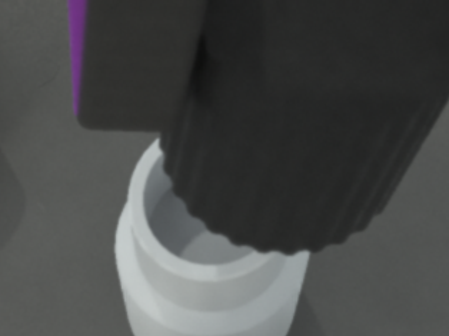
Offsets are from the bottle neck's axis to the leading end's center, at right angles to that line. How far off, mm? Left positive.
-7.6 mm
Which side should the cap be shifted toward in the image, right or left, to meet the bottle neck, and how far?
Left, 7.6 mm
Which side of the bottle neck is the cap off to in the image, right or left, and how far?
Right, 7.6 mm
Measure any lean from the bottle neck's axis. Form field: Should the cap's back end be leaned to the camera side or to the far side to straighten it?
The back end should be leaned 8.4° to the camera side.
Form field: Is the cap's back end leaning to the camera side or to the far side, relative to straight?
The back end leans 8.4° to the far side.
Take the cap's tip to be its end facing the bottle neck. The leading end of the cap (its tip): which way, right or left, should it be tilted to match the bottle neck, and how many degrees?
Right, 7.5°
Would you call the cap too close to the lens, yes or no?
Yes
